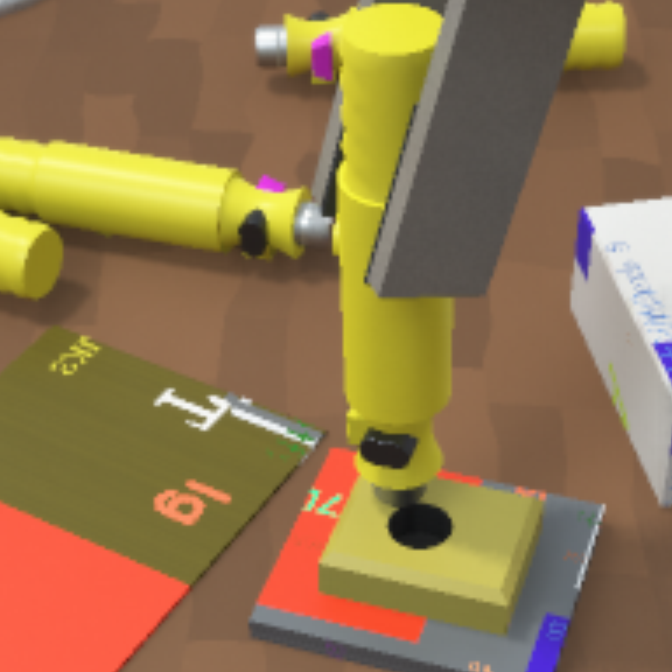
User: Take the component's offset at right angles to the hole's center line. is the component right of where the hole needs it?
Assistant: no
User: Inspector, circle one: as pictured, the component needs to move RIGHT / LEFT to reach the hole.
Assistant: Right
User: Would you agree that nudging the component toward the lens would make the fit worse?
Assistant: No
